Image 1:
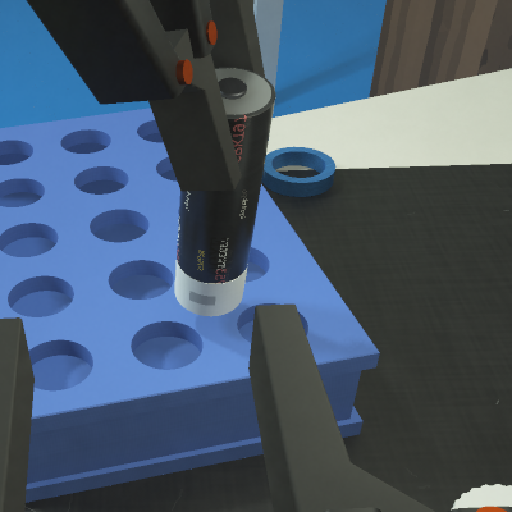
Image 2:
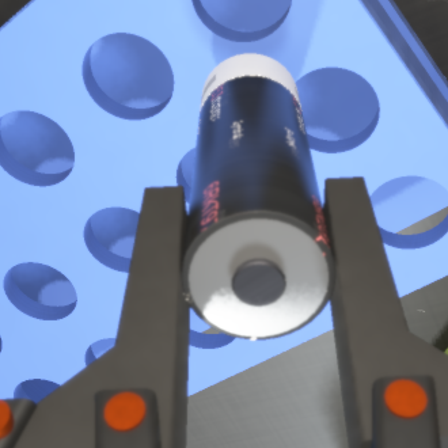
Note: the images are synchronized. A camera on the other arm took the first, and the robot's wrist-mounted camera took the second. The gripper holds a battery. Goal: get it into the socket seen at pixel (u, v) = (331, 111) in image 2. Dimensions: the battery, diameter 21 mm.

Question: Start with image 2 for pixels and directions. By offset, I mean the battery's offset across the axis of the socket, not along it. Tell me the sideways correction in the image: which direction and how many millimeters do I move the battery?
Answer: Right, 18.4 mm

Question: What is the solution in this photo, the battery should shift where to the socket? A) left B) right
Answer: B

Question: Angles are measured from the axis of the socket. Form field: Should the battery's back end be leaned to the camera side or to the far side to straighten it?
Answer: The back end should be leaned 7° to the far side.

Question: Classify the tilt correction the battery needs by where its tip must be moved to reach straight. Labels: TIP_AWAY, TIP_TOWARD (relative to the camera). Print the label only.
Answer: TIP_TOWARD

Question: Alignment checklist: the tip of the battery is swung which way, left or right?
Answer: left

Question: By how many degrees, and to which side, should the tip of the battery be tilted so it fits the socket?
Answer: 7° to the right

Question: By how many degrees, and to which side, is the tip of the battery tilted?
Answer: 7° to the left

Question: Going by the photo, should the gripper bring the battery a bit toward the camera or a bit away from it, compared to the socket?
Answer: A bit away from the camera, 4.1 mm.

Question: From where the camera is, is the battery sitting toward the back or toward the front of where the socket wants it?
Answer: front
